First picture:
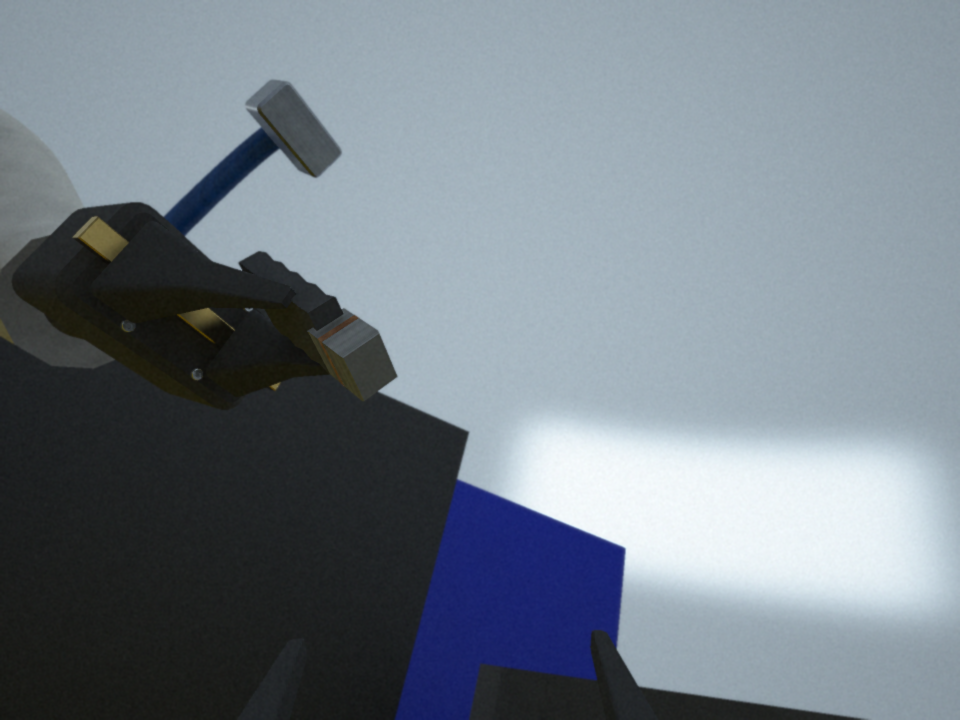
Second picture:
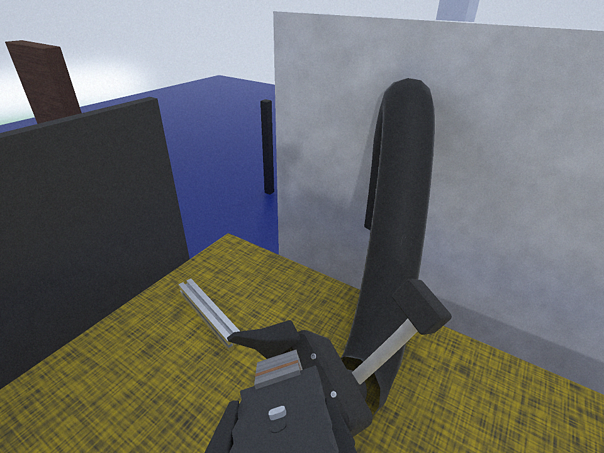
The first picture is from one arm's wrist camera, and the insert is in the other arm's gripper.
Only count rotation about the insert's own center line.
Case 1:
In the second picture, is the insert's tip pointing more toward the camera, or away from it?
away
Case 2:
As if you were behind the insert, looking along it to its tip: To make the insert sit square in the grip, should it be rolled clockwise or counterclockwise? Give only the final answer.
clockwise
